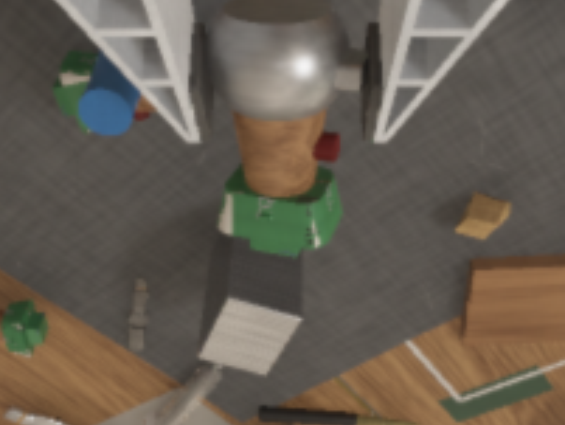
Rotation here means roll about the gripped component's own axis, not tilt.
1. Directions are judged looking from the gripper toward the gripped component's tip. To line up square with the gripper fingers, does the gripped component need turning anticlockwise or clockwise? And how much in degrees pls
18 degrees anticlockwise
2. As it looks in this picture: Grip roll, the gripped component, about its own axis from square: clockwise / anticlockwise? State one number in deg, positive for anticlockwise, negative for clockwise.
-18
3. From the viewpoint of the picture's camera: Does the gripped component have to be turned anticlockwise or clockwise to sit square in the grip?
Anticlockwise
